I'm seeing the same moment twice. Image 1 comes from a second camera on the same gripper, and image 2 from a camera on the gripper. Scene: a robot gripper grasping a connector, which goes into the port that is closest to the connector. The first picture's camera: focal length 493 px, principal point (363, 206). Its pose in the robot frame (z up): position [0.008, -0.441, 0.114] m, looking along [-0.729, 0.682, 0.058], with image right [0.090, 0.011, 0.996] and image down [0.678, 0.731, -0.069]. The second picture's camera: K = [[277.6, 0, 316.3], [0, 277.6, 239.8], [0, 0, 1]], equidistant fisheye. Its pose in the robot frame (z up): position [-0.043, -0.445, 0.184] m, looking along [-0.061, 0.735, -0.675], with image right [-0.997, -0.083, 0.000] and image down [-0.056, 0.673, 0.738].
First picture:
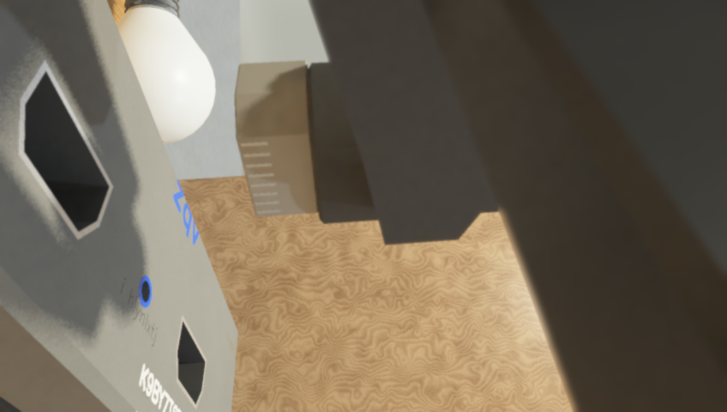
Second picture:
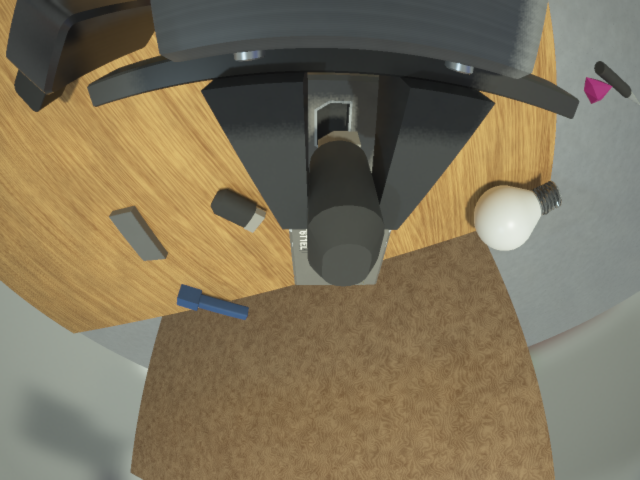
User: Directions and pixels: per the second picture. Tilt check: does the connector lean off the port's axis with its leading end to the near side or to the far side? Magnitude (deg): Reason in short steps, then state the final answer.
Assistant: If it were straight, the connector would be seen about 31° from end-on
It's seen about 31° from end-on
Its rear end leans 31 - 31 = 0°
So: 0°

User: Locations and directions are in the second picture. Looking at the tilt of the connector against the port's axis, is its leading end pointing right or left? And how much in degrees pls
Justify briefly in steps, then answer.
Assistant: Leading end at (336, 160)
30 mm back along its center line: (342, 220)
If it were straight, that would be at (342, 220)
The difference has a component of 0.4 px left
At about 3.87 px/mm, that's 0.4 / 3.87 = 0.1 mm
Its rear end leans asin(0.1 / 30) = 0° that way
So: 0°

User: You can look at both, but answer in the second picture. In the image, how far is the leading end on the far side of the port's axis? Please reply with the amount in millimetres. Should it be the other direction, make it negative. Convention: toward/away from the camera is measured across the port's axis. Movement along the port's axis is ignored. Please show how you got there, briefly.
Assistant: The second picture: leading end at (336, 160), port at (332, 128)
The first picture: leading end at (249, 151), port at (67, 163)
Let g be the gap along the axis, d the offset away from the second picture's camera, and s the offset to the right in the second picture
s ≈ 0.0 mm
In the second picture it looks 11.0 mm out along the axis: 0.42 g + 0.91 d = 11.0
In the first picture it looks 23.5 mm out along the axis: 0.89 g + 0.34 d + 0.3 s = 23.5
Solving: g = 26.5 mm, d = -0.1 mm
So: -0.1
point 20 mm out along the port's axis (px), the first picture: (205, 154)
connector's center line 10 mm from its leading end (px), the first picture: (315, 147)
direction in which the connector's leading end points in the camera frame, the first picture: [-1.00, 0.07, -0.06]
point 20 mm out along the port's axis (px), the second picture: (335, 151)
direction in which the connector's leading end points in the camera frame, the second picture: [0.00, -0.74, 0.68]
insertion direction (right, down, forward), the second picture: [0.00, -0.74, 0.68]
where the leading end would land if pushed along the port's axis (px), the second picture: (332, 128)
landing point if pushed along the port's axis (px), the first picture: (67, 163)
